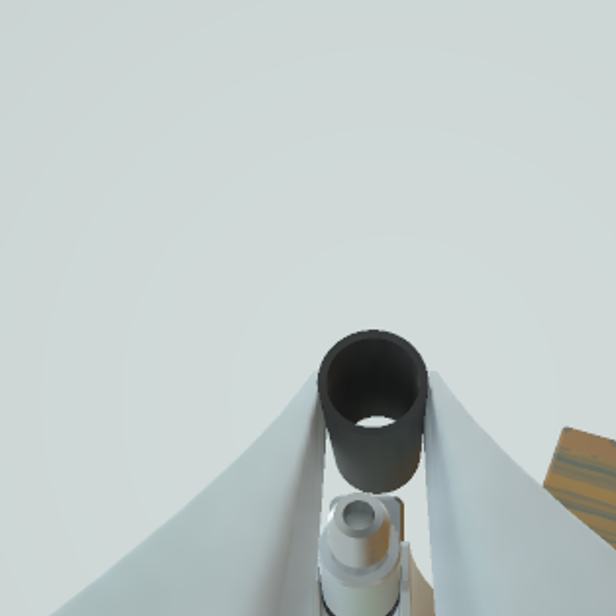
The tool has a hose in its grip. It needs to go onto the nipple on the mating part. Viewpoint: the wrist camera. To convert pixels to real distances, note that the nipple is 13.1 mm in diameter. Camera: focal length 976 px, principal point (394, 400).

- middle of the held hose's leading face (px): (377, 451)
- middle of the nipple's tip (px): (358, 514)
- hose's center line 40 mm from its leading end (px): (373, 385)
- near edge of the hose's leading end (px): (378, 494)
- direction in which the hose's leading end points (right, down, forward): [0.00, 0.29, 0.96]
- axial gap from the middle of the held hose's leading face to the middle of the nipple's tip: 22 mm
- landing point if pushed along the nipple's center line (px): (377, 502)
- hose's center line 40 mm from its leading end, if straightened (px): (378, 325)
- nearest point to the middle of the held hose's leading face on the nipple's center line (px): (357, 464)
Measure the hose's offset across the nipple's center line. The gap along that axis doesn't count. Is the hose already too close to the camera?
No
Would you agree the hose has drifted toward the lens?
No
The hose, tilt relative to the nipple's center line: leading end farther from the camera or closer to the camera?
farther
